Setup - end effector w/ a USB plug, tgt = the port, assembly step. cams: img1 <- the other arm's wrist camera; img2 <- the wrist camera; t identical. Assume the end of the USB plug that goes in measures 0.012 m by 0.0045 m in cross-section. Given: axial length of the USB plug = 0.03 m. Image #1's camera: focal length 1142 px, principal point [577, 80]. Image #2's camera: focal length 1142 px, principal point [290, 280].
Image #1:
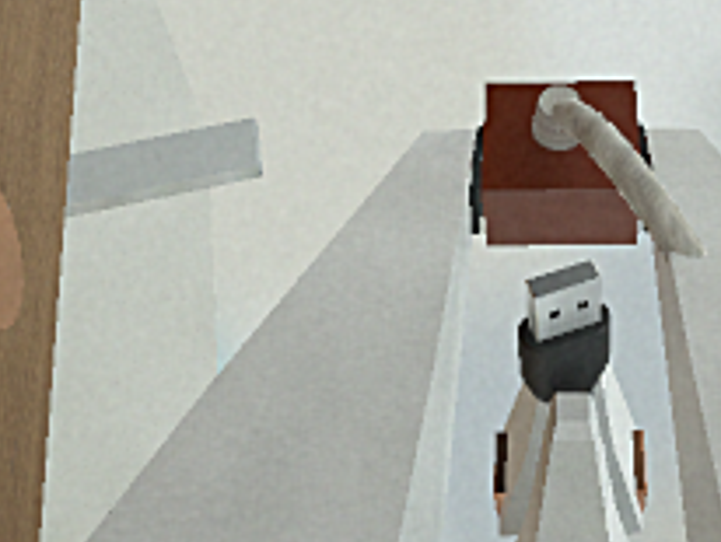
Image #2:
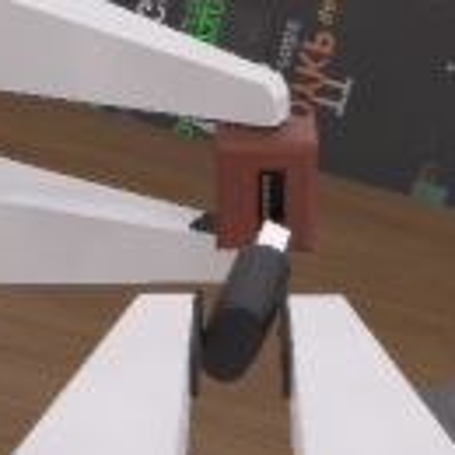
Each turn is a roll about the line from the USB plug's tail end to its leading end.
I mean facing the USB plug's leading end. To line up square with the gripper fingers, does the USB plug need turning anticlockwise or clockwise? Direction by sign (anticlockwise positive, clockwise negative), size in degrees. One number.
-21.0
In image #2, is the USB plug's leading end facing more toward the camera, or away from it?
away
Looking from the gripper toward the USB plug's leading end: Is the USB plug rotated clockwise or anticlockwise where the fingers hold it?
clockwise
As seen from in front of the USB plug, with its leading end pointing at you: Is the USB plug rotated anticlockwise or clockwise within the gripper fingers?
anticlockwise
